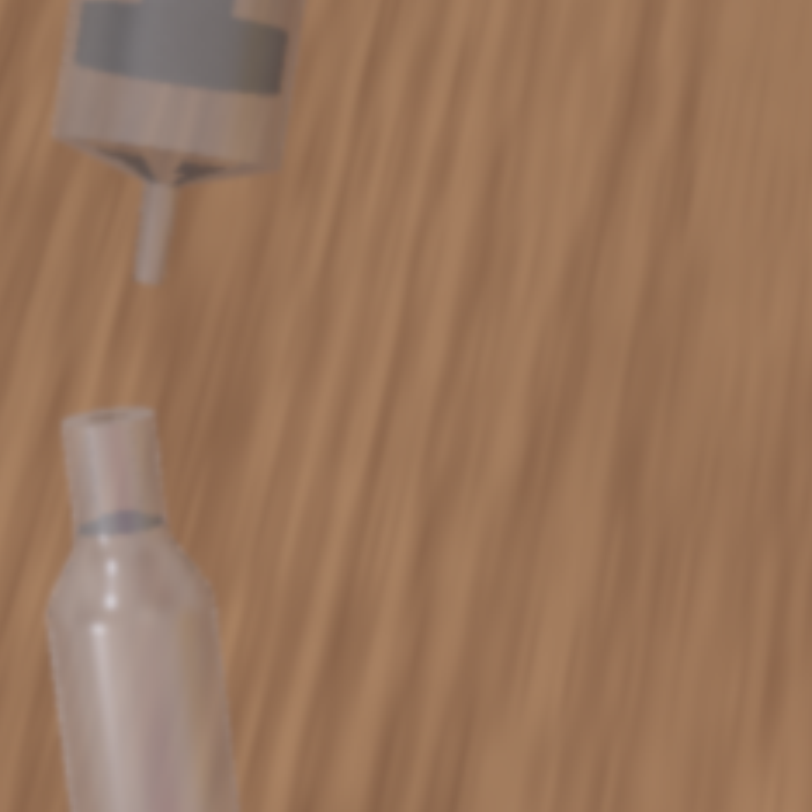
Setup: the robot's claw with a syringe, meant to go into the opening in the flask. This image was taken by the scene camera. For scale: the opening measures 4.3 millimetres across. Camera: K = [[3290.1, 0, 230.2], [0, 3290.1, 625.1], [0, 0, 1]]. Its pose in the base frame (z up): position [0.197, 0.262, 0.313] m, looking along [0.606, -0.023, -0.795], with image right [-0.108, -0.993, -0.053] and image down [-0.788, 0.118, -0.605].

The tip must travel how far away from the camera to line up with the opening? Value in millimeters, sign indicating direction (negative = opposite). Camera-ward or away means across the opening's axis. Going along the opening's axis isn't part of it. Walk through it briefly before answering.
Tip at (147, 283), opening at (107, 417)
Gap along the axis ≈ 11.7 mm
Pushed straight in, it lands at (161, 396)
Its miss has a component of 14.1 px farther from the camera
Scale that way ≈ 1.75 px/mm
Offset = 14.1 / 1.75 = 8.1 mm
Final answer: -8.1

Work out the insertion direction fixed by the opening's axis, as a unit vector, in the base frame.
[-0.62, 0.00, -0.78]

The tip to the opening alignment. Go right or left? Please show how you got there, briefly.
Tip at (147, 283), opening at (107, 417)
Gap along the axis ≈ 11.7 mm
Pushed straight in, it lands at (161, 396)
Its miss has a component of 55.2 px right
Scale that way ≈ 9.99 px/mm
Offset = 55.2 / 9.99 = 5.5 mm
Final answer: left

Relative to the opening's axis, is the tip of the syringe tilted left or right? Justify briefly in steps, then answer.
Tip at (147, 283)
20 mm back along its center line: (176, 83)
If it were straight, that would be at (124, 83)
The difference has a component of 51.8 px right
At about 10.05 px/mm, that's 51.8 / 10.05 = 5.2 mm
Its back end leans asin(5.2 / 20) = 15° that way, so its tip points left
Final answer: left

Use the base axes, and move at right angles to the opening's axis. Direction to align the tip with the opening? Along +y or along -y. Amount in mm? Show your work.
Move right ≈ -5.5 mm, along [0.00, -1.00, 0.00]
Move farther from the camera ≈ -8.1 mm, along [0.78, 0.00, -0.62]
y: -5.5 × -1.0 + -8.1 × 0.0 = 5.5 mm
Final answer: 5.5 mm +y

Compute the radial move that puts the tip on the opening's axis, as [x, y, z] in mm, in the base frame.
[-6.3, 5.5, 5.0]

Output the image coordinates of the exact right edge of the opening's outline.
(129, 414)

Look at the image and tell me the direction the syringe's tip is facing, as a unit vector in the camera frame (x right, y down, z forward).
[-0.14, 0.99, 0.09]
